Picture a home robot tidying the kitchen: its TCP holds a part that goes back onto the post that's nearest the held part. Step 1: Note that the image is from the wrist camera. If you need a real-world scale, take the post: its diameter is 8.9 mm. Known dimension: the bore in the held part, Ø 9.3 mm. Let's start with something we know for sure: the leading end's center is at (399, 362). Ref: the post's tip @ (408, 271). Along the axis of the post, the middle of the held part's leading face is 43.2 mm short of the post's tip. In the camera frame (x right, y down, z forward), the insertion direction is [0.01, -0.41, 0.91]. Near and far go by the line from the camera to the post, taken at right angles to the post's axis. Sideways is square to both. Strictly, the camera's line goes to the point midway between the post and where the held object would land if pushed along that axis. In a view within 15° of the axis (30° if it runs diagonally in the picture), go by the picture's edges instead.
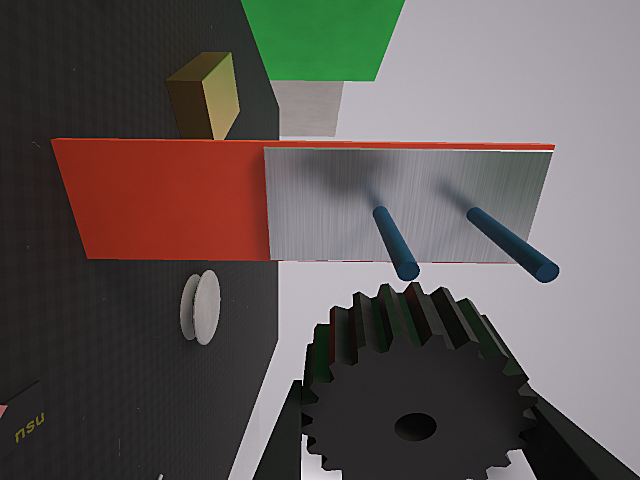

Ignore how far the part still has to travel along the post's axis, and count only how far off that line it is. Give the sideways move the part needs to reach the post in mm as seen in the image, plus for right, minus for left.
+12.9 mm

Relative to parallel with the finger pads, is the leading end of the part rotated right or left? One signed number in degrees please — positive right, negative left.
3.4

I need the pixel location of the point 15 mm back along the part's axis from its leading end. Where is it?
(411, 410)

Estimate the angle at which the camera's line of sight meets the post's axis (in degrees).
32.7°

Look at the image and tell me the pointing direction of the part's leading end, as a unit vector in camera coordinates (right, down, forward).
[0.04, -0.41, 0.91]

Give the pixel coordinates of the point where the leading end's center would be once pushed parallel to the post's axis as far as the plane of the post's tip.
(376, 281)
